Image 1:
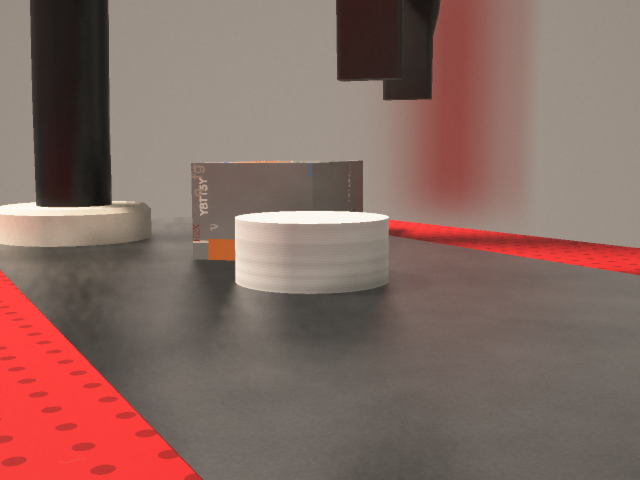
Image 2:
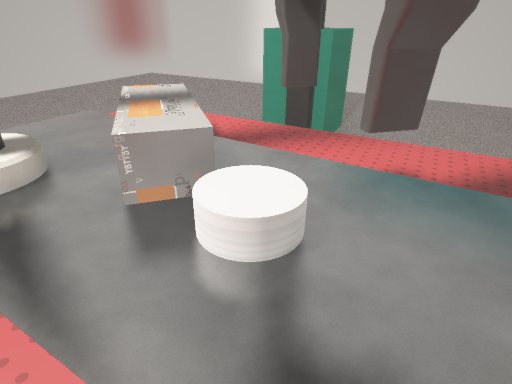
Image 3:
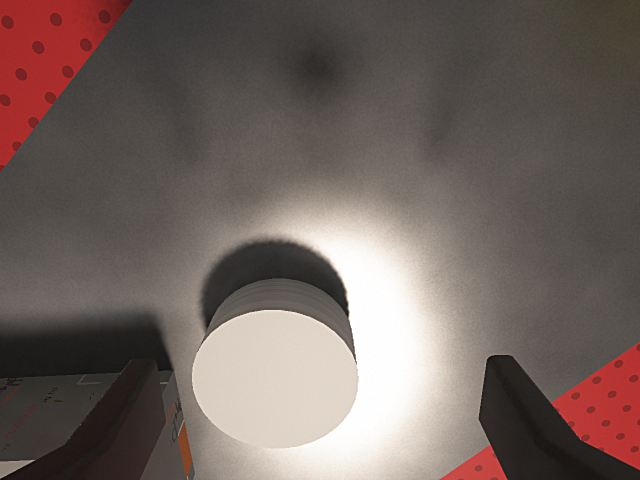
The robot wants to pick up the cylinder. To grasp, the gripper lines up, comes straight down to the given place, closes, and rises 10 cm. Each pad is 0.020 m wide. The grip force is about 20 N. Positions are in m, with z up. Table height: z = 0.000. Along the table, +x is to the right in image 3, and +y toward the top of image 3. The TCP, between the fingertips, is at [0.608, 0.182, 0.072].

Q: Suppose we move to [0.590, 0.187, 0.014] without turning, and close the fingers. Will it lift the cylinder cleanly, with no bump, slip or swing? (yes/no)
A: no
